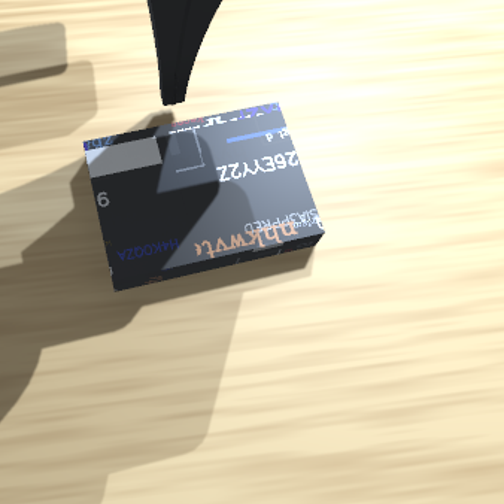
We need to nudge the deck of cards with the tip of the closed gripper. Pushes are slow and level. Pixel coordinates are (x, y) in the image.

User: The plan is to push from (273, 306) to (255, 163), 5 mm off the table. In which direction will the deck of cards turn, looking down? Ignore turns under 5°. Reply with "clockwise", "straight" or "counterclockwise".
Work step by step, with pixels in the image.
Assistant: In the image, it goes mostly up.
The center of mass is at (199, 193). Projected to the push's height, it's at (198, 197).
The push's line passes right of the center of mass.
Pushing up, right of the center of mass, turns it counterclockwise.
Answer: counterclockwise
